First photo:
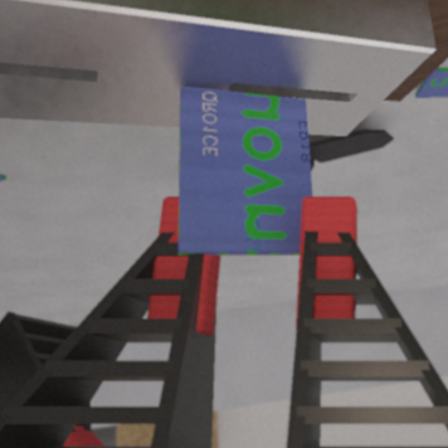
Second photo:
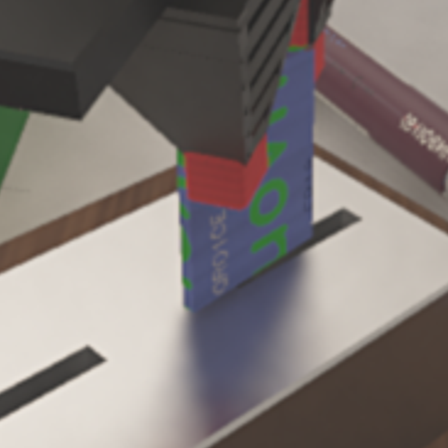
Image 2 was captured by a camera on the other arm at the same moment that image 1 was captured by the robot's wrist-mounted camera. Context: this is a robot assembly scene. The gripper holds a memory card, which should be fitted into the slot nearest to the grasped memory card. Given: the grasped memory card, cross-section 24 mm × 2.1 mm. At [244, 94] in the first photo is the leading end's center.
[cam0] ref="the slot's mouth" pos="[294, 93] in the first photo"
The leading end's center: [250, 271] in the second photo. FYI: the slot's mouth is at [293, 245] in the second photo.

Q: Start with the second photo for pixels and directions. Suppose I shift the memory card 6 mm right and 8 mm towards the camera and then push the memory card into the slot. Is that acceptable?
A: No. That move goes the wrong way. Tilt the memory card's back end 4 deg right, pivoting on its leading end. Shift the memory card 6 mm right and 8 mm away from the camera. Then slide it straight in.
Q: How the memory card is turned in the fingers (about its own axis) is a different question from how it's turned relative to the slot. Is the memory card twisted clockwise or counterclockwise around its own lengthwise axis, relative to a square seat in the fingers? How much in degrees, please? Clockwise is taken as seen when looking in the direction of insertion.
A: Clockwise, 24 deg
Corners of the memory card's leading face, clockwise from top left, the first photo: [181, 85], [305, 98], [302, 103], [179, 90]
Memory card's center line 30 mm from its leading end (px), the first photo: [249, 243]
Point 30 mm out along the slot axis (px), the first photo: [308, 238]
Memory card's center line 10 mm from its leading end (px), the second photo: [249, 212]
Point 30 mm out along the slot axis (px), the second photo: [311, 66]
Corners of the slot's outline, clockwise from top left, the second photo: [218, 274], [343, 206], [363, 219], [239, 288]
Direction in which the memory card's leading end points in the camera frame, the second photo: [-0.04, 0.88, 0.47]
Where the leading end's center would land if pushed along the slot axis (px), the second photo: [249, 275]
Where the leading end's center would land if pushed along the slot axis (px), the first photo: [244, 91]
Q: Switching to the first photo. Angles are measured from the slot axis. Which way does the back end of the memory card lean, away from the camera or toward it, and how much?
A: Toward the camera, 4 degrees.
